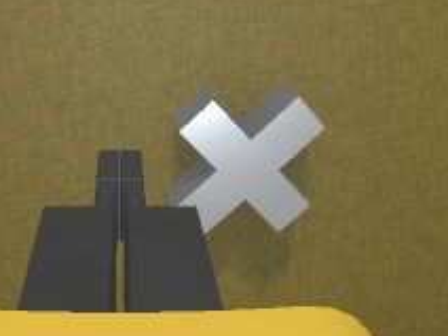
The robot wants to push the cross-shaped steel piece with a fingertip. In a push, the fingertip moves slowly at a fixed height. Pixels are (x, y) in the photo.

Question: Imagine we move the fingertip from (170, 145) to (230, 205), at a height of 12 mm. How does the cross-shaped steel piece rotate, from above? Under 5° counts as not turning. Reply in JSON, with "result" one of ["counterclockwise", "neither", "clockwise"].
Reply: {"result": "counterclockwise"}
